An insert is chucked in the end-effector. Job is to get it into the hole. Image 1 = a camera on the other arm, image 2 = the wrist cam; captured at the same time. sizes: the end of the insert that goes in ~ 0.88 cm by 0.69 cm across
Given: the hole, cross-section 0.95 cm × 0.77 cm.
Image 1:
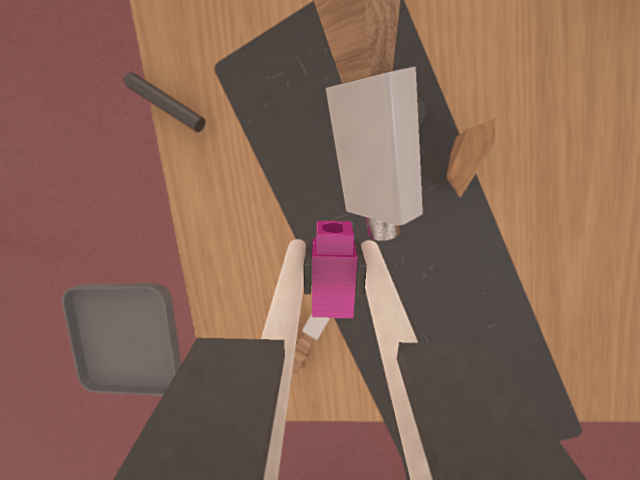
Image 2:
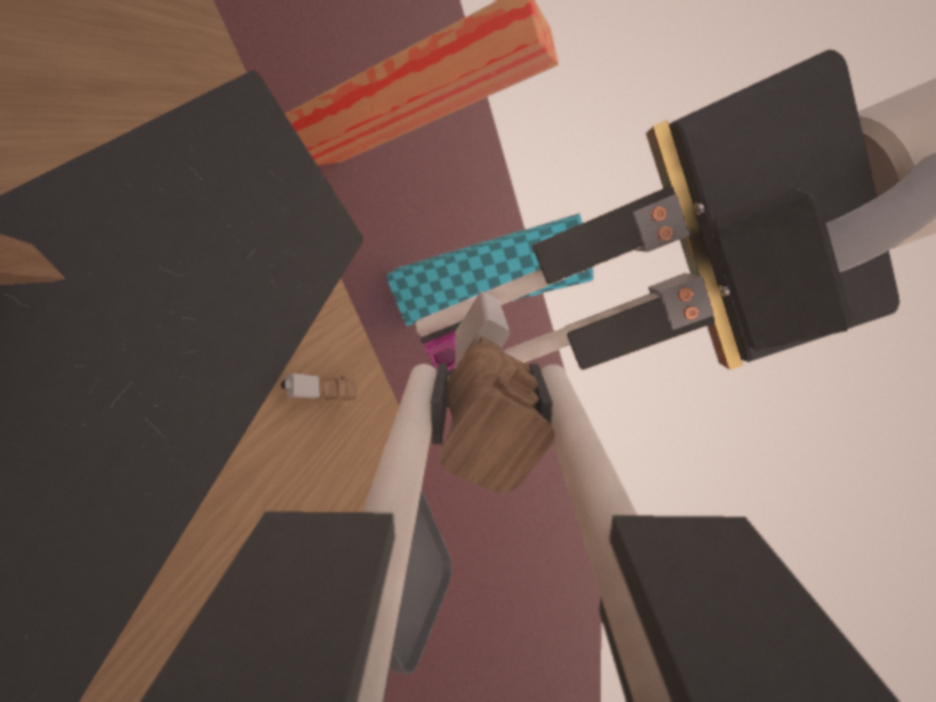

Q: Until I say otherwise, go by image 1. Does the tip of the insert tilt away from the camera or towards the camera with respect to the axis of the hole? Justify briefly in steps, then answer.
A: If it were straight, the insert would be seen about 67° from end-on
It's seen about 64° from end-on
Its back end leans 67 - 64 = 3° towards the camera, so its tip points away from the camera
Answer: away
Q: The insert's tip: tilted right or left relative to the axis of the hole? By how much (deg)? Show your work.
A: Tip at (384, 233)
50 mm back along its center line: (359, 20)
If it were straight, that would be at (408, 15)
The difference has a component of 48.5 px left
At about 4.86 px/mm, that's 48.5 / 4.86 = 10.0 mm
Its back end leans asin(10.0 / 50) = 12° that way, so its tip points right
Answer: 12° right
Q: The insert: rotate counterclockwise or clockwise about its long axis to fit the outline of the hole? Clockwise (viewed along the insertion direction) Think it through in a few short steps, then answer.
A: Across its tip, its midline runs from (375, 238) to (392, 229)
Matched to the hole, that would run from (372, 235) to (395, 231)
So it's rolled about 36° counterclockwise
Answer: clockwise
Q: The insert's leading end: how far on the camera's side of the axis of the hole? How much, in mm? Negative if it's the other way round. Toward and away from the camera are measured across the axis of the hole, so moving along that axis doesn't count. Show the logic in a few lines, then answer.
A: Image 1: tip at (384, 233), hole at (334, 227)
Image 2: tip at (476, 313), hole at (444, 357)
Let g be the gap along the axis, d the offset away from image 1's camera, and s the offset to the right in image 1
s ≈ 15.6 mm
In image 1 it looks -1.3 mm out along the axis: 0.92 g + 0.38 d - 0.03 s = -1.3
In image 2 it looks 3.5 mm across the axis (right is positive): -0.73 d - 0.69 s = 3.5
Solving: g = 7.2 mm, d = -19.5 mm
Answer: 19.5
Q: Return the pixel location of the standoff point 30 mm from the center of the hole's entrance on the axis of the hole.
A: (337, 139)
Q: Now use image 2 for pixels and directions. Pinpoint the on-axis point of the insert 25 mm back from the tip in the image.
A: (479, 335)
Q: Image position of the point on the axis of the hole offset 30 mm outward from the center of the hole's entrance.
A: (434, 376)
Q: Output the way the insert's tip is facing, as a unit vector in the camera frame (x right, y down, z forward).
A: [-0.02, -0.41, 0.91]
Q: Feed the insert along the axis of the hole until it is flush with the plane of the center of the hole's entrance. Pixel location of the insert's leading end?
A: (477, 310)
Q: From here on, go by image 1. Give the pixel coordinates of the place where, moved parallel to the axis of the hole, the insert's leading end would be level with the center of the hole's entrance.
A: (381, 255)
